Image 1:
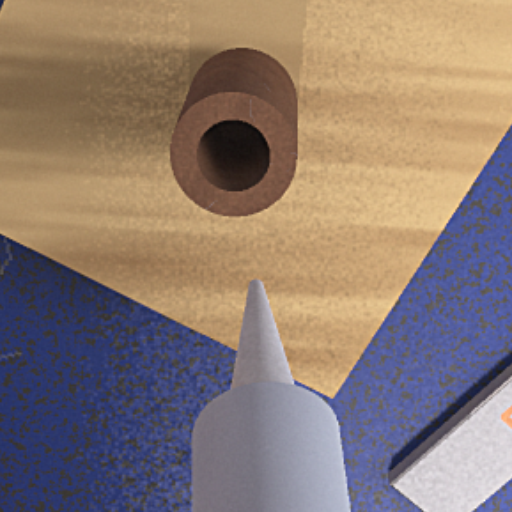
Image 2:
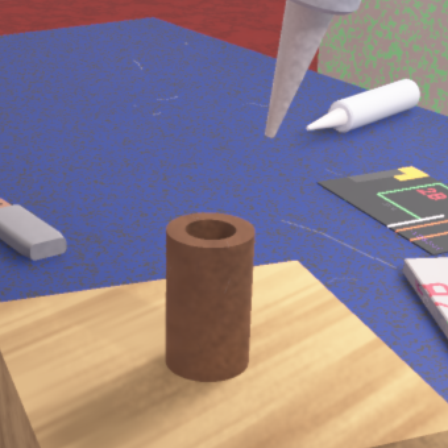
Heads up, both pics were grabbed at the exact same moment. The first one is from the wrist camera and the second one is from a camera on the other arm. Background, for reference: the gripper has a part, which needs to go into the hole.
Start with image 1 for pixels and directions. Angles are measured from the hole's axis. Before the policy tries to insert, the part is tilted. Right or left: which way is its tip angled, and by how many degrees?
Left, 6 degrees

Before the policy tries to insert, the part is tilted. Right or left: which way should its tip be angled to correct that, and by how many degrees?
Right, 6 degrees

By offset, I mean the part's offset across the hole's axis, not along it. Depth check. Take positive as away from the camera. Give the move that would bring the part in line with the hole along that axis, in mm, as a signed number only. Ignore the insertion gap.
-10.3

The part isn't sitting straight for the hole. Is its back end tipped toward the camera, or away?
Away

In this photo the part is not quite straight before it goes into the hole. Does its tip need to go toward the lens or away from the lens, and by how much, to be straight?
Away from the lens, 13°

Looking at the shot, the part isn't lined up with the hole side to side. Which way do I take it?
Left

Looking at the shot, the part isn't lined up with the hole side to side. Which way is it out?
Right
